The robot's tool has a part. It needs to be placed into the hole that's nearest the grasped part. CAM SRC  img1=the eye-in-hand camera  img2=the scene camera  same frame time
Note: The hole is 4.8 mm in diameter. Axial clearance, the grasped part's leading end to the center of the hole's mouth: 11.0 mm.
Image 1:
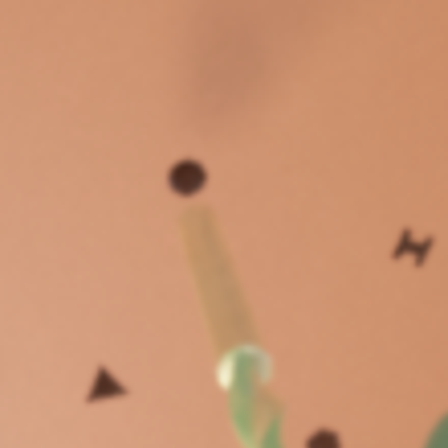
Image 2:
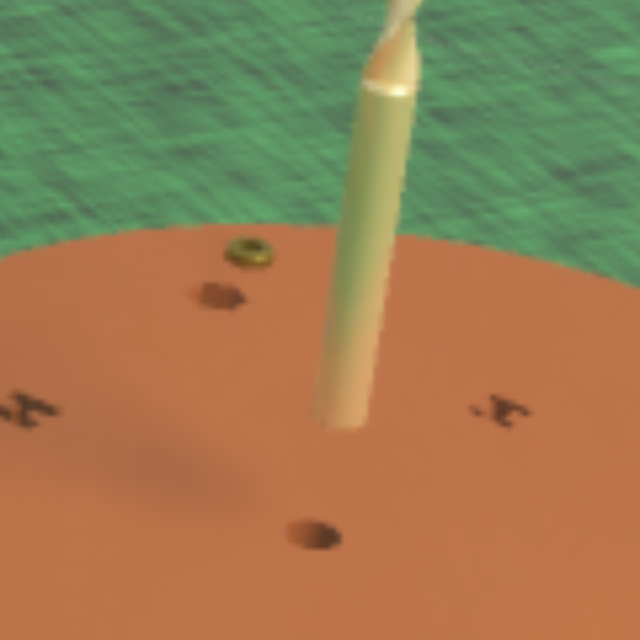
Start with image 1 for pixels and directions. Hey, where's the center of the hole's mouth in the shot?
(187, 177)
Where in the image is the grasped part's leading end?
(197, 221)
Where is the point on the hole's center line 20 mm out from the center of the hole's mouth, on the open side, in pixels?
(211, 251)
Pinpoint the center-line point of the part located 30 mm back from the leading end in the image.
(245, 369)
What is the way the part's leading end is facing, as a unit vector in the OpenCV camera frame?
[-0.11, -0.30, 0.95]
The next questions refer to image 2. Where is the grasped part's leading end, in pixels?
(337, 420)
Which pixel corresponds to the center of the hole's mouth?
(312, 534)
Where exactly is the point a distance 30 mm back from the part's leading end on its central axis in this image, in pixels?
(388, 84)
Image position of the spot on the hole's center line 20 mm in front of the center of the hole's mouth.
(344, 319)
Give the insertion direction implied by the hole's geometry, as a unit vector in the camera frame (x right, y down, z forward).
[-0.07, 0.88, 0.46]
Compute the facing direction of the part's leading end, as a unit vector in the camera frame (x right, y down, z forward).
[-0.08, 0.88, 0.46]
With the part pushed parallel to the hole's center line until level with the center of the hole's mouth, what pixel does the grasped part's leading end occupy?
(319, 538)
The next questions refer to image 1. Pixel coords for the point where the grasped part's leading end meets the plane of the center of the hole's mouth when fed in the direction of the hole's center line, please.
(184, 183)
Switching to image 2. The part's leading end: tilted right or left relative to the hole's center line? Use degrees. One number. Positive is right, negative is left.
-0.1
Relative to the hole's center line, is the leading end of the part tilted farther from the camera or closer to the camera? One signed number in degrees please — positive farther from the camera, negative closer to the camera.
-0.3
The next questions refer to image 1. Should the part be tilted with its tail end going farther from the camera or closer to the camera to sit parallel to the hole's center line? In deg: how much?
Closer, 0.1°
